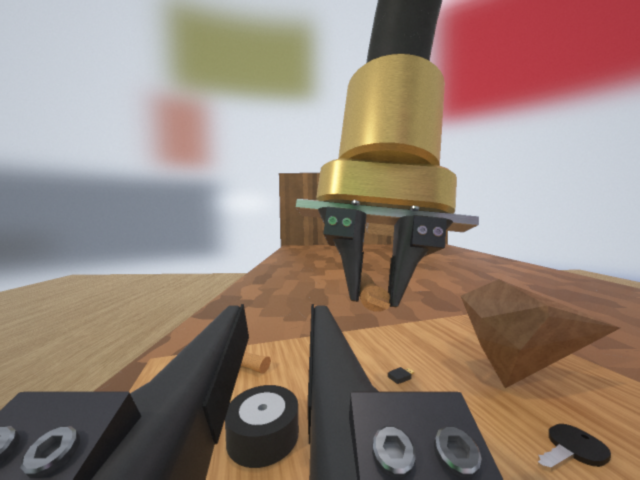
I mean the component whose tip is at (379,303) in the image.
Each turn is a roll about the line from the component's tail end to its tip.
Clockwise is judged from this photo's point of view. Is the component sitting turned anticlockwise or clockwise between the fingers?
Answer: Clockwise
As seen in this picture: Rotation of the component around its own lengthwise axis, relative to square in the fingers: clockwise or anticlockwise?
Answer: Clockwise
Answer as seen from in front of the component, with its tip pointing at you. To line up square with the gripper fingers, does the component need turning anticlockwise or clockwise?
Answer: Anticlockwise
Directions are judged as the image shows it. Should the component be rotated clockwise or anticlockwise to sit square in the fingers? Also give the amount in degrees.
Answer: 16° anticlockwise
